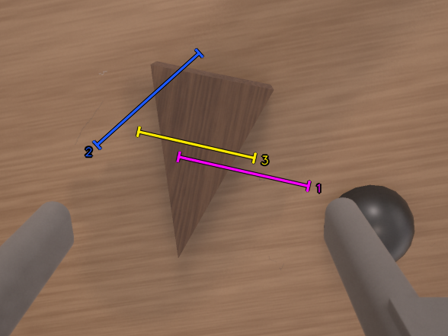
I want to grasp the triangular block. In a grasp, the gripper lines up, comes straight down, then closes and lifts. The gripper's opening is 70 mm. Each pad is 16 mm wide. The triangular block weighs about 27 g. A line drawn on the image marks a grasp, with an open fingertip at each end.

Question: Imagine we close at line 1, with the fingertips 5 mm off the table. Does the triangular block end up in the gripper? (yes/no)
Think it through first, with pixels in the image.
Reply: Open fingertips: (178, 156) and (308, 186)
Way in: a finger hits the triangular block at (173, 147).
Answer: no
